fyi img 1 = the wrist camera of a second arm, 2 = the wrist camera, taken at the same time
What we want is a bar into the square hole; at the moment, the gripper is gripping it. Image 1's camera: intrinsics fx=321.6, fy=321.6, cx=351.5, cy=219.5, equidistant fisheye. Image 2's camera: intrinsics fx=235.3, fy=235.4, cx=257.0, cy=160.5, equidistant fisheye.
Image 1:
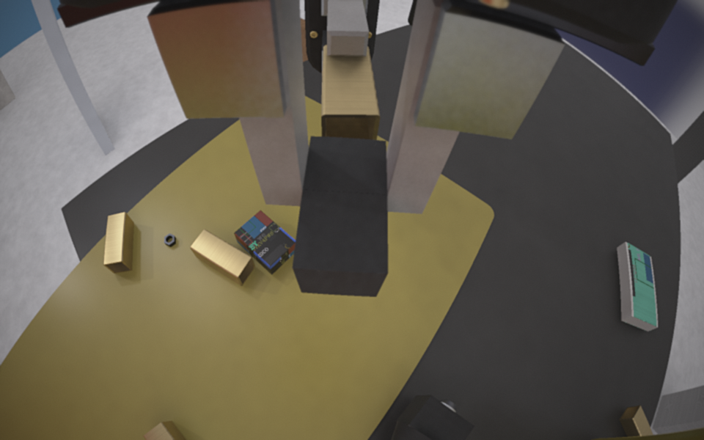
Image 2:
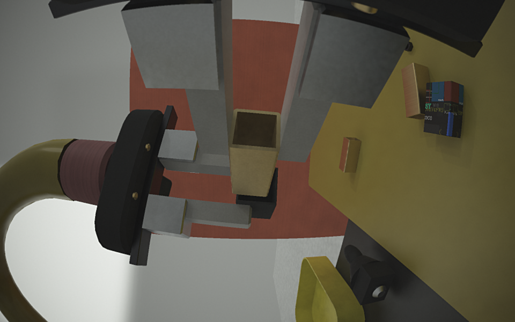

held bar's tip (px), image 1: (349, 134)
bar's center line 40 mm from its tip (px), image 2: (254, 138)
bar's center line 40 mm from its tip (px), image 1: (345, 71)
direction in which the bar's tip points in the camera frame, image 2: [-0.06, 0.50, 0.86]
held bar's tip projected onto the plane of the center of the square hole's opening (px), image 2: (251, 184)
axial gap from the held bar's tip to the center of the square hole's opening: 8.7 mm
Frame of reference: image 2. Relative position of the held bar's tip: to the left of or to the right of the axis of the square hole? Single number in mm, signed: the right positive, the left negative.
-4.0
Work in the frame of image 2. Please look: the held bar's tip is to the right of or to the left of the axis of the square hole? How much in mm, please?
left, 4.0 mm
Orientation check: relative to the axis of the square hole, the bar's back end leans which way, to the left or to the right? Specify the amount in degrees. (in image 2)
right, 1°
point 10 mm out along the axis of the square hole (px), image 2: (258, 178)
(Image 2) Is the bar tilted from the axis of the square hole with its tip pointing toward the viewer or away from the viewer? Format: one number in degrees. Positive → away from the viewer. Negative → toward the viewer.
-5
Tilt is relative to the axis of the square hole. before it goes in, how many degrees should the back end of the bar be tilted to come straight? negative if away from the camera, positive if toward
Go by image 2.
+5°
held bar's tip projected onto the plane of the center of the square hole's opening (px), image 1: (348, 153)
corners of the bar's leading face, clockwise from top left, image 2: (235, 162), (269, 165), (267, 196), (231, 193)
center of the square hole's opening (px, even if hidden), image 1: (346, 160)
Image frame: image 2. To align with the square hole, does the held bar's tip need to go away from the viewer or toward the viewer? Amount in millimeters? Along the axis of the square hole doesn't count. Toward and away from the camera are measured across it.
away, 0.3 mm
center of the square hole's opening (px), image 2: (257, 184)
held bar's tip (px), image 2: (251, 179)
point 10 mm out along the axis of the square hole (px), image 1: (348, 139)
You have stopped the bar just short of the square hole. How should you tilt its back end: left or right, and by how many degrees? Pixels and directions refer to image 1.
Right, 5°
